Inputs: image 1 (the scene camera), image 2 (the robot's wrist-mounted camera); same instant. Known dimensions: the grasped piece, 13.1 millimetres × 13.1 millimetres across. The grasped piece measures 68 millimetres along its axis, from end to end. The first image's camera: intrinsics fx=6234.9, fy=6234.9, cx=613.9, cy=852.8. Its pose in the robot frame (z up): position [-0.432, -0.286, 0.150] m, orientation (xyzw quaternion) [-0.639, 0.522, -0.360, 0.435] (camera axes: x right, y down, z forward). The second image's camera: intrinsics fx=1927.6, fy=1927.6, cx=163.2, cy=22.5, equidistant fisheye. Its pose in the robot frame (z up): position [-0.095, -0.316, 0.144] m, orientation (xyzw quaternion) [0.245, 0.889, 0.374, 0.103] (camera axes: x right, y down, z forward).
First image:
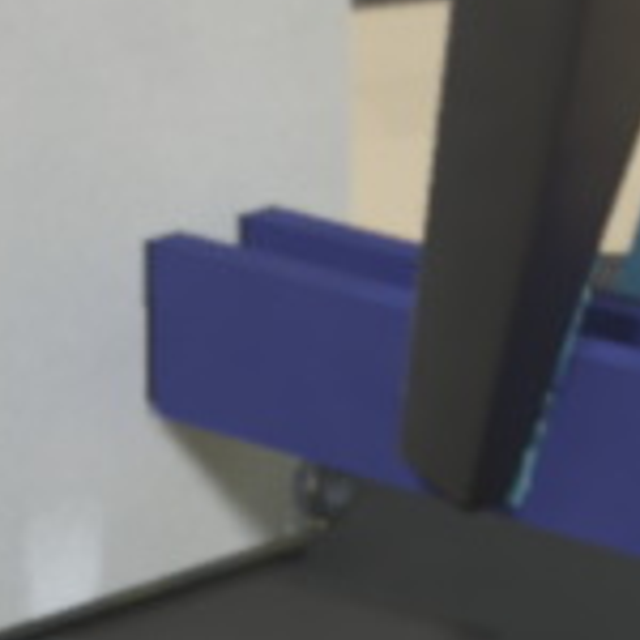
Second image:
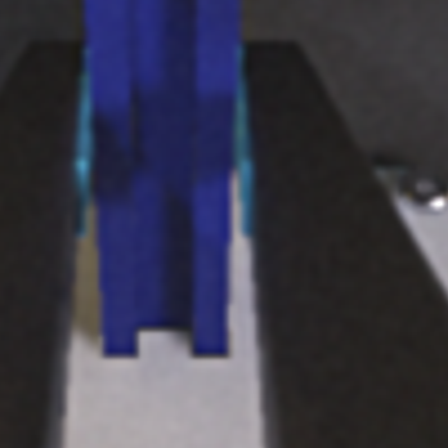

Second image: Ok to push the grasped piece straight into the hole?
Yes. It's lined up and straight, so slide it straight in.
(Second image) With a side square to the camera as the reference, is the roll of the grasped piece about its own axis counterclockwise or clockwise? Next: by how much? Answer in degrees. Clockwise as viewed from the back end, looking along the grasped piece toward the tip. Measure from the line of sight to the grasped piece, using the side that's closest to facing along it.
0°
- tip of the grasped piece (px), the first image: [213, 309]
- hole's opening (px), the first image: [212, 312]
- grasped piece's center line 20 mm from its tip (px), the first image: [412, 363]
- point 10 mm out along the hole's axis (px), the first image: [309, 339]
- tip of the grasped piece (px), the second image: [165, 307]
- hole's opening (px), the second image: [165, 306]
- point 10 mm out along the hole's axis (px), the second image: [165, 249]
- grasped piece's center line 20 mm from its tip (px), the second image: [164, 188]
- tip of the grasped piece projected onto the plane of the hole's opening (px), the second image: [165, 308]
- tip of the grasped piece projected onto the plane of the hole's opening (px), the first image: [211, 308]
